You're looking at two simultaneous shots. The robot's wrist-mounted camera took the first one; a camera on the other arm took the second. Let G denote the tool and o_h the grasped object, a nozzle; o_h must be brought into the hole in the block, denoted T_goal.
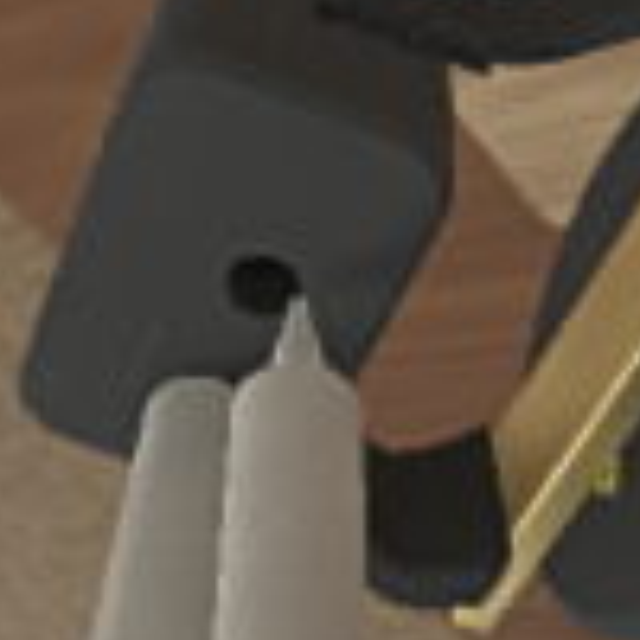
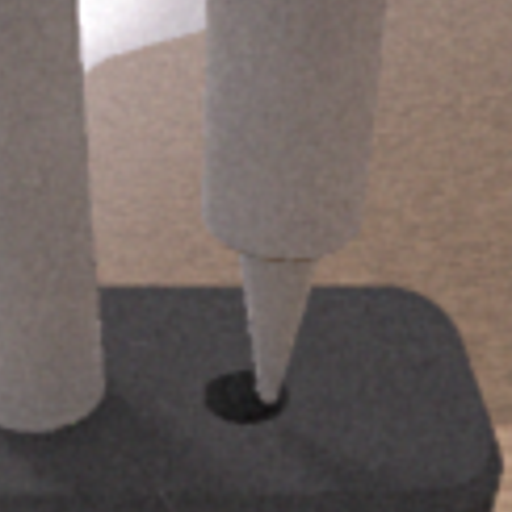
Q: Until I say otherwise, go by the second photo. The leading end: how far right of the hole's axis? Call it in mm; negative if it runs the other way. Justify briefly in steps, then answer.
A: Leading end at [268, 396], hole at [246, 396]
Gap along the axis ≈ 2.9 mm
Pushed straight in, it lands at [267, 422]
Its miss has a component of 22.0 px right
Scale that way ≈ 11.67 px/mm
Offset = 22.0 / 11.67 = 1.9 mm
Answer: 1.9

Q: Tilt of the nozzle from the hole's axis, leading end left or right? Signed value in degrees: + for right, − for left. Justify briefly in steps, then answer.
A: Leading end at [268, 396]
30 mm back along its center line: [293, 58]
If it were straight, that would be at [280, 49]
The difference has a component of 12.2 px right
At about 14.92 px/mm, that's 12.2 / 14.92 = 0.8 mm
Its tail end leans asin(0.8 / 30) = 2° that way, so its leading end points left
Answer: -2

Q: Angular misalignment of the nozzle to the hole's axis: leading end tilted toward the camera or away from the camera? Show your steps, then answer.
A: If it were straight, the nozzle would be seen about 52° from end-on
It's seen about 49° from end-on
Its tail end leans 52 - 49 = 3° toward the camera, so its leading end points away from the camera
Answer: away

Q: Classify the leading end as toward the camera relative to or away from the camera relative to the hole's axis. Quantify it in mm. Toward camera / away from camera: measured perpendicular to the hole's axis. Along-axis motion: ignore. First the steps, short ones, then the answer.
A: The second photo: leading end at [268, 396], hole at [246, 396]
The first photo: leading end at [299, 302], hole at [262, 286]
Let g be the gap along the axis, d the offset away from the second photo's camera, and s the offset to the right in the second photo
s ≈ 1.9 mm
In the second photo it looks 0.1 mm out along the axis: 0.79 g + 0.62 d - 0.01 s = 0.1
In the first photo it looks 3.9 mm across the axis (right is positive): -0.96 d + 0.29 s = 3.9
Solving: g = 2.9 mm, d = -3.5 mm
Answer: toward, 3.5 mm
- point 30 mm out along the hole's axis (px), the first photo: [229, 483]
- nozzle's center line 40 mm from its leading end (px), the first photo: [291, 591]
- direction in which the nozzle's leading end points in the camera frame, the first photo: [0.04, -0.70, 0.71]
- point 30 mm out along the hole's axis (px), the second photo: [253, 70]
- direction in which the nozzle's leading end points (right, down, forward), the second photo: [-0.02, 0.79, 0.62]
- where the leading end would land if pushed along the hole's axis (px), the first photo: [301, 286]
